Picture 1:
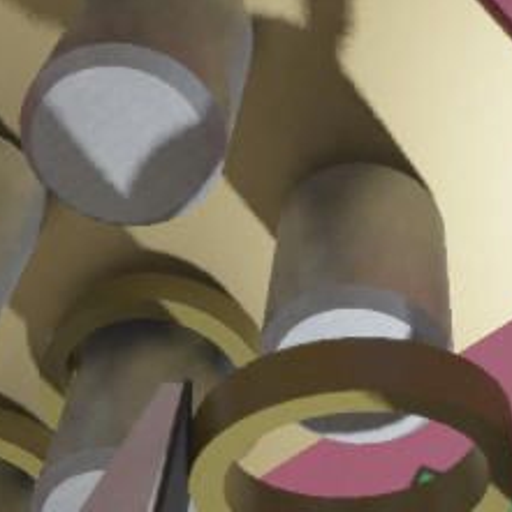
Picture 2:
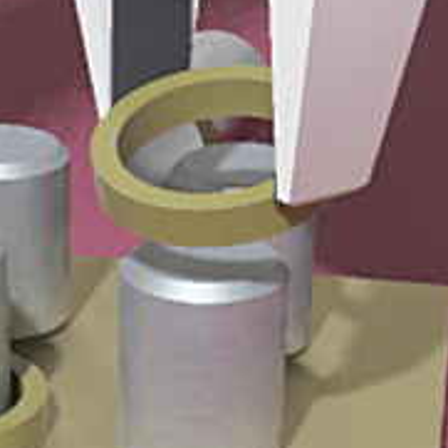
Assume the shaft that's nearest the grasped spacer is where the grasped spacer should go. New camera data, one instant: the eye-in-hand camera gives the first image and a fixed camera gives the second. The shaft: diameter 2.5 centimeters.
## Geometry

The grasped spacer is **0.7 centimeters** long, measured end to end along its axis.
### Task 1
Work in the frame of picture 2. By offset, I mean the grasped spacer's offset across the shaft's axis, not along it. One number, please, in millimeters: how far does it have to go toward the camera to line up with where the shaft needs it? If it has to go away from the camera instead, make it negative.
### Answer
+2.0 mm
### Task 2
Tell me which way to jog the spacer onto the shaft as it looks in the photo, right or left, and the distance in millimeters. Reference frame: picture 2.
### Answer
Left, 2.2 millimeters
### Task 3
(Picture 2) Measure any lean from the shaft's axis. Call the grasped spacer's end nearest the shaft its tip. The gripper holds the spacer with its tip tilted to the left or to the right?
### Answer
The tip is tilted to the right.
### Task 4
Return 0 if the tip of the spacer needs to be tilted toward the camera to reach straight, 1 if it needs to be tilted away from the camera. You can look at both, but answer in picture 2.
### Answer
0
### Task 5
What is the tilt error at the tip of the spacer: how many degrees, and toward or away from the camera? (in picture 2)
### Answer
15° away from the camera
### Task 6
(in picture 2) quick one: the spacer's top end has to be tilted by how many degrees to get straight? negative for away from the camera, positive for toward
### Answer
-15°
